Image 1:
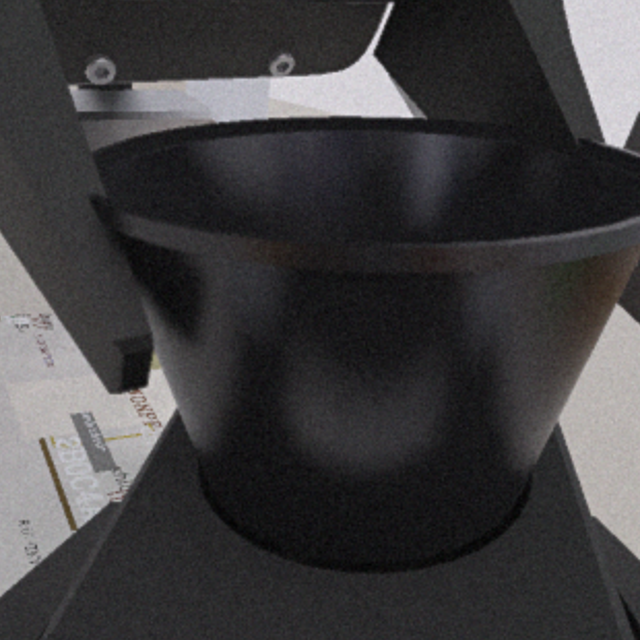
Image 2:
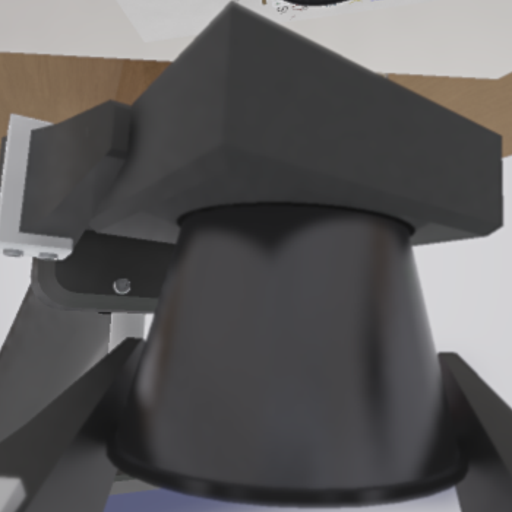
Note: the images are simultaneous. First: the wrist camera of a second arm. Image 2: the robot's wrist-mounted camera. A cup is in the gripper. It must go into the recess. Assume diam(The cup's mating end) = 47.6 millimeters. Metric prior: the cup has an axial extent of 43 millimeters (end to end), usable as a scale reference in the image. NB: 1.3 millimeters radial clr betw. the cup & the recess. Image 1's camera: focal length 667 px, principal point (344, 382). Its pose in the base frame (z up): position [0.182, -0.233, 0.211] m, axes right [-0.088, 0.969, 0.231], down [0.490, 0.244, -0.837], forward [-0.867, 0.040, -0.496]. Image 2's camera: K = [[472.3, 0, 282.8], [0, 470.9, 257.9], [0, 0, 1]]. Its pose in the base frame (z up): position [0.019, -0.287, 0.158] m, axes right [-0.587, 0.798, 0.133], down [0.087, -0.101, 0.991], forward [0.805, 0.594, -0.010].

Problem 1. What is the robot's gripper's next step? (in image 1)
It's lined up and straight, so slide it straight in.
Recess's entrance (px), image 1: (364, 452)
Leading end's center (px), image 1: (364, 449)
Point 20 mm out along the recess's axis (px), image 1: (368, 333)
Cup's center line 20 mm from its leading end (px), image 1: (368, 330)
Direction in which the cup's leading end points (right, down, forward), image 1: [-0.01, 0.87, 0.49]
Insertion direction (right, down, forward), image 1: [-0.01, 0.87, 0.49]
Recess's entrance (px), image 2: (295, 231)
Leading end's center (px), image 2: (294, 234)
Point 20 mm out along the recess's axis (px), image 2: (291, 325)
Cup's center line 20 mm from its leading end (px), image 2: (291, 328)
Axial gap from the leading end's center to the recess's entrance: 1 mm
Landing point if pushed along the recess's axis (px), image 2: (295, 231)
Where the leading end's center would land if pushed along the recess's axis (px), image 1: (364, 452)
